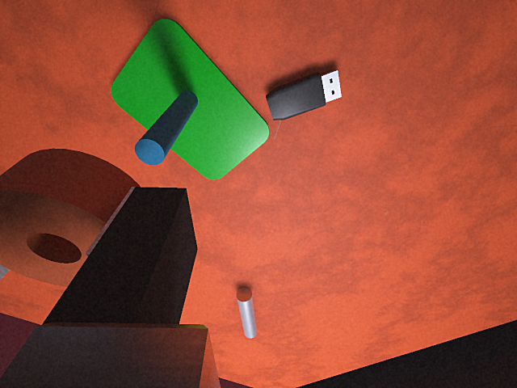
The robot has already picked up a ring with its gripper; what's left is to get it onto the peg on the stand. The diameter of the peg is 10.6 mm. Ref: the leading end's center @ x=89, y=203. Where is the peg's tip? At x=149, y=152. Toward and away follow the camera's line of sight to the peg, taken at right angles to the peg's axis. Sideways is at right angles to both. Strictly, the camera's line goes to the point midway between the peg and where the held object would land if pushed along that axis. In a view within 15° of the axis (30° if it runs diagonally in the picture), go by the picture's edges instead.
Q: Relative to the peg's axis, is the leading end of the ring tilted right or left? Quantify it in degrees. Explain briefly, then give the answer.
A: Leading end at x=89, y=203
10 mm back along its center line: x=70, y=228
If it were straight, that would be at x=68, y=227
The difference has a component of 2.2 px right
At about 4.42 px/mm, that's 2.2 / 4.42 = 0.5 mm
Its back end leans asin(0.5 / 10) = 3° that way, so its leading end points left
So: left, 3 degrees

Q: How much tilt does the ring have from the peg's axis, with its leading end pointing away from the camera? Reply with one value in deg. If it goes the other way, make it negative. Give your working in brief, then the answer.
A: If it were straight, the ring would be seen about 50° from end-on
It's seen about 51° from end-on
Its back end leans 51 - 50 = 1° away from the camera, so its leading end points towards the camera
So: -1

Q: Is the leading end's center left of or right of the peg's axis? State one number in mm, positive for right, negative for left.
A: -4.5

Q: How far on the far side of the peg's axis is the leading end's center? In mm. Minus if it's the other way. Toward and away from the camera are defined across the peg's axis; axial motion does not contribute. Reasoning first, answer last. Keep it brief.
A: Leading end at x=89, y=203, peg at x=149, y=152
Gap along the axis ≈ 25.6 mm
Pushed straight on, it lands at x=125, y=160
Its miss has a component of 20.2 px away from the camera
Scale that way ≈ 2.18 px/mm
Offset = 20.2 / 2.18 = 9.3 mm
So: 9.3

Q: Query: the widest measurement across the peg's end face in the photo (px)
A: 32 px

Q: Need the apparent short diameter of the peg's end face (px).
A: 24 px

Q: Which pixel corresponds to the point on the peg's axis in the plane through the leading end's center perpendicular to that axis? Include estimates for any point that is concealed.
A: x=118, y=194
